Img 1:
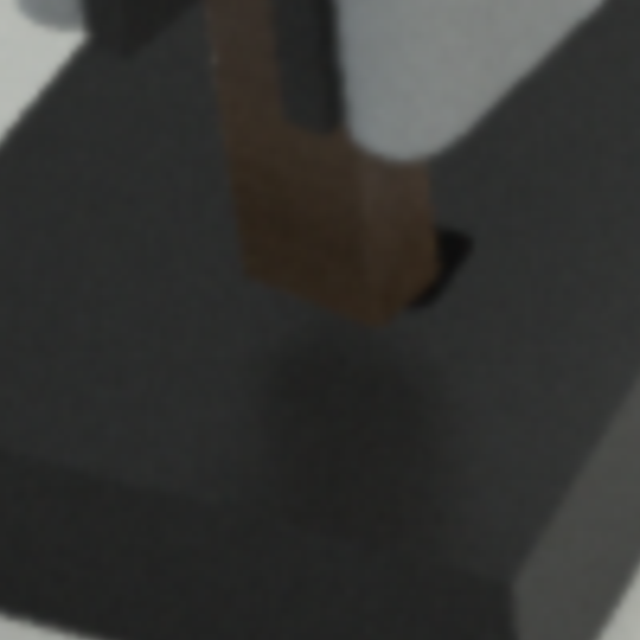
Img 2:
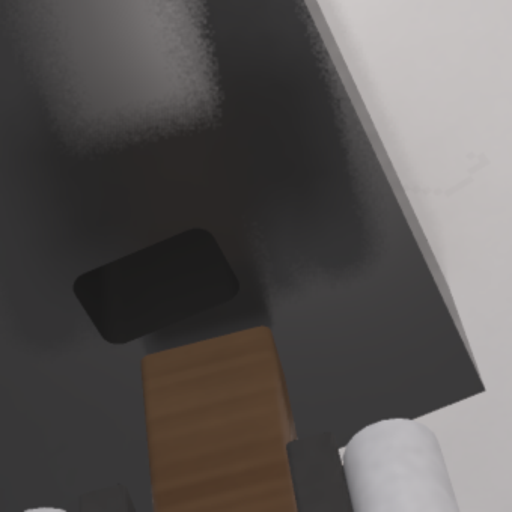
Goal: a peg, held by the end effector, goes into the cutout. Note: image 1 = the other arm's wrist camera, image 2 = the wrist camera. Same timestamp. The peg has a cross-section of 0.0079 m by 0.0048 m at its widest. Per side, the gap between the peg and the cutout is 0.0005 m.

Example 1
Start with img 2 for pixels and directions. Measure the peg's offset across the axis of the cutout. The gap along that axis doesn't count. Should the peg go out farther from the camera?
No

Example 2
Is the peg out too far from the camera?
Yes

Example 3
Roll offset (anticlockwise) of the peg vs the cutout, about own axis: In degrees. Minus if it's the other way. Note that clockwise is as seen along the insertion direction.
-10

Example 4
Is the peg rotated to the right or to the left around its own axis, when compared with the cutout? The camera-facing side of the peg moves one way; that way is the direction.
right

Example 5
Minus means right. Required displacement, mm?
3 mm

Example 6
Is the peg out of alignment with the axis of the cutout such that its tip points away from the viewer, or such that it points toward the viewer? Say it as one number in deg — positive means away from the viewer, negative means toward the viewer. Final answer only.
-1
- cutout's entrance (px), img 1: [367, 253]
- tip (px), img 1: [340, 270]
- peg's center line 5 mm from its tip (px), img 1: [329, 185]
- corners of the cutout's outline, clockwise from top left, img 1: [308, 194], [482, 235], [429, 314], [251, 271]
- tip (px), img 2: [213, 370]
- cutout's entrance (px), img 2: [156, 287]
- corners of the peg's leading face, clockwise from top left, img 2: [137, 357], [269, 323], [286, 382], [159, 415]
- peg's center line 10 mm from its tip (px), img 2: [231, 495]
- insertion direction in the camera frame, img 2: [-0.11, -0.51, 0.85]
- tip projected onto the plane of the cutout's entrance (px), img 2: [208, 335]
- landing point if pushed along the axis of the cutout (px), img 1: [345, 324]

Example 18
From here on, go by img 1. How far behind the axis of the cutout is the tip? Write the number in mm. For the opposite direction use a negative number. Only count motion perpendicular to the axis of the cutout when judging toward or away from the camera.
-5

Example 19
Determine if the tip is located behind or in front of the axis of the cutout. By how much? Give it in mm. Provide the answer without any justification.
5 mm in front
